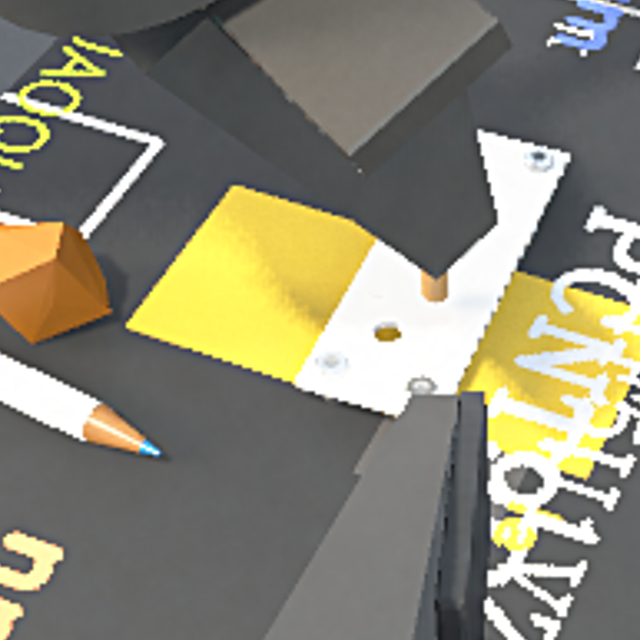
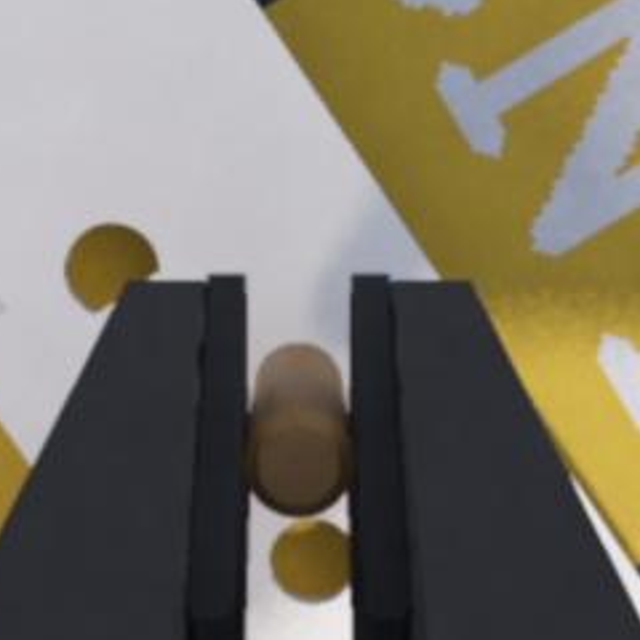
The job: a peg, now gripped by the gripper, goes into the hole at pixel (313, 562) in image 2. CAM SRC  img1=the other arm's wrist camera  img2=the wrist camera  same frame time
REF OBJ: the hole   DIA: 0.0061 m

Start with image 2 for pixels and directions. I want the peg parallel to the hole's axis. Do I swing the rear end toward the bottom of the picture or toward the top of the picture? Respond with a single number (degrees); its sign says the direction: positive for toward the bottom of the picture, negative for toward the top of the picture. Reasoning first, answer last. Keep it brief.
Leading end at [298, 384]
30 mm back along its center line: [298, 453]
If it were straight, that would be at [296, 460]
The difference has a component of 7.1 px toward the top of the picture
At about 18.19 px/mm, that's 7.1 / 18.19 = 0.4 mm
Its rear end leans asin(0.4 / 30) = 1° that way, so its leading end points toward the bottom of the picture
=> 1

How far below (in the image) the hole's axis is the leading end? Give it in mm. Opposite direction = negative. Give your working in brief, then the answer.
Leading end at [298, 384], hole at [313, 562]
Gap along the axis ≈ 2.3 mm
Pushed straight in, it lands at [298, 379]
Its miss has a component of 182.2 px toward the top of the picture
Scale that way ≈ 14.38 px/mm
Offset = 182.2 / 14.38 = 12.7 mm
=> -12.7

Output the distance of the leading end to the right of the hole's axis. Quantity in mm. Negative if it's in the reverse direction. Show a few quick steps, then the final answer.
Leading end at [298, 384], hole at [313, 562]
Gap along the axis ≈ 2.3 mm
Pushed straight in, it lands at [298, 379]
Its miss has a component of 14.4 px left
Scale that way ≈ 14.61 px/mm
Offset = 14.4 / 14.61 = 1.0 mm
=> -1.0
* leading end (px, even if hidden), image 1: [435, 295]
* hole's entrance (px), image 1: [387, 332]
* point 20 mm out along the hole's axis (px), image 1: [382, 261]
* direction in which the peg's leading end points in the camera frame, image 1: [-0.06, 0.58, 0.81]
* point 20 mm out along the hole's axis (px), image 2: [313, 632]
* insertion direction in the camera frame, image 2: [0.00, -0.17, 0.99]
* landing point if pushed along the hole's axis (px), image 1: [435, 302]
